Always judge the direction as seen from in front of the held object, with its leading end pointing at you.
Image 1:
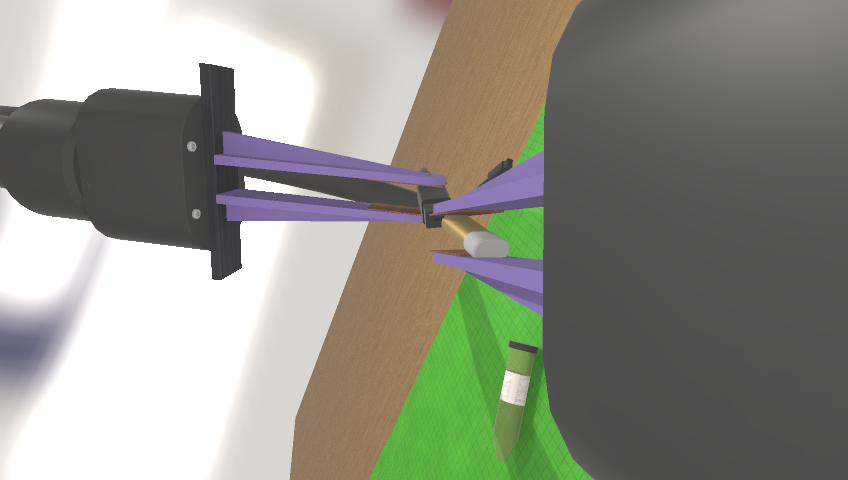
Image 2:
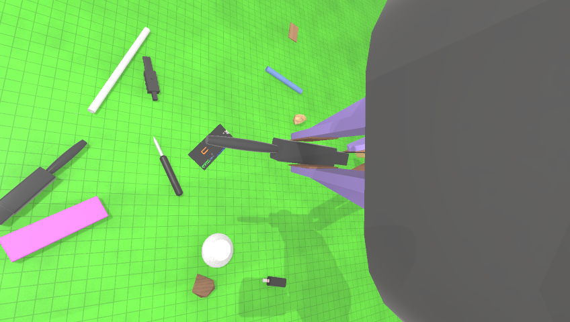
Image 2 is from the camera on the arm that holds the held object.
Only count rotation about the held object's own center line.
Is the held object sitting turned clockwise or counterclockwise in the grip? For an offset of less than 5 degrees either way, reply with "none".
Counterclockwise
